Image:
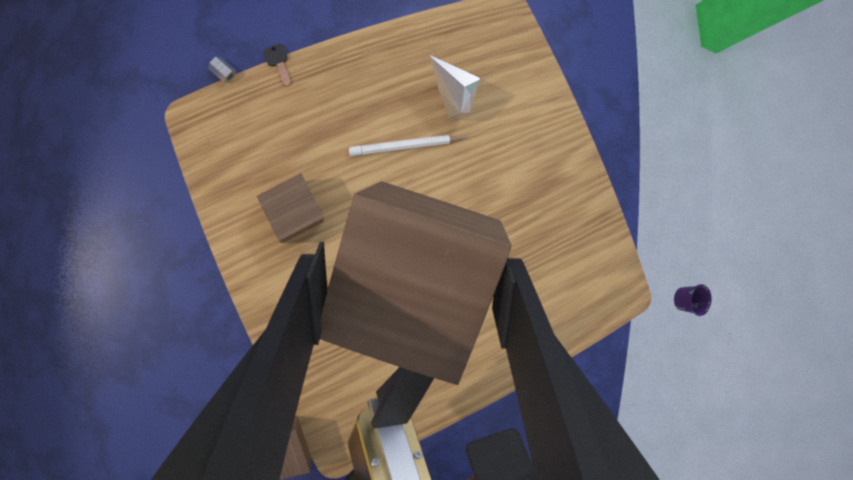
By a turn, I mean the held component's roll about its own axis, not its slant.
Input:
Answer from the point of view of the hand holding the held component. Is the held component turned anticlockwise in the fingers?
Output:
No
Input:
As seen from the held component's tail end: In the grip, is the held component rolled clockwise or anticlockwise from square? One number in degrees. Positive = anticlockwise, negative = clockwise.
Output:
-16
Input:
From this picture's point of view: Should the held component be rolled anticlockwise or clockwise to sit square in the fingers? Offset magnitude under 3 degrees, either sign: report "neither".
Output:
Anticlockwise
